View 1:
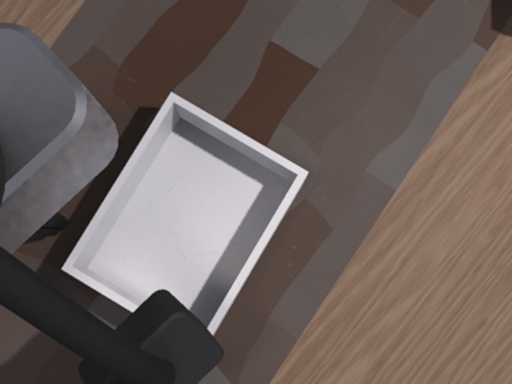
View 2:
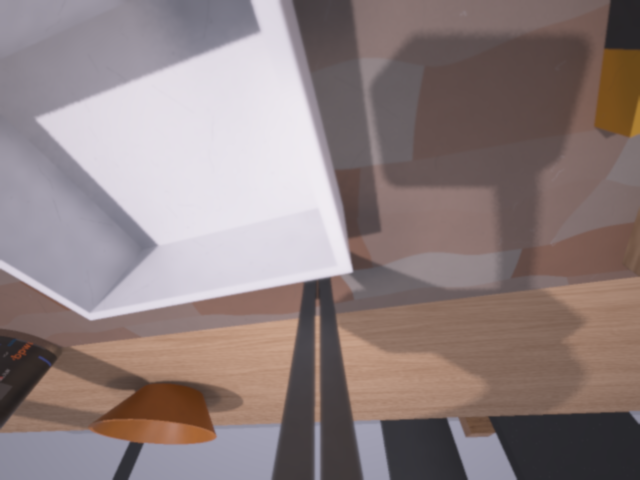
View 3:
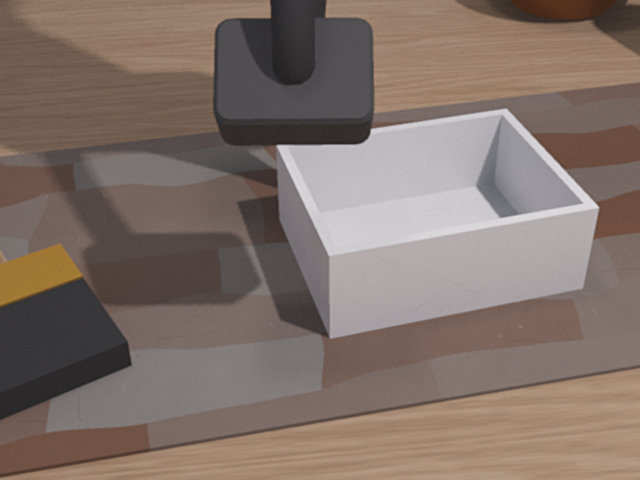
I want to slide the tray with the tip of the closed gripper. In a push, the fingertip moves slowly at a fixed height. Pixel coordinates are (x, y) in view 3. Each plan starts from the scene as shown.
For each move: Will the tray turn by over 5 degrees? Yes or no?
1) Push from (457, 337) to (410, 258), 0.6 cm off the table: Yes
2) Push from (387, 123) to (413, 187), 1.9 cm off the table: No
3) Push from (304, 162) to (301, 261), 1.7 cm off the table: Yes
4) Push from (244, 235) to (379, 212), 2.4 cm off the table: No
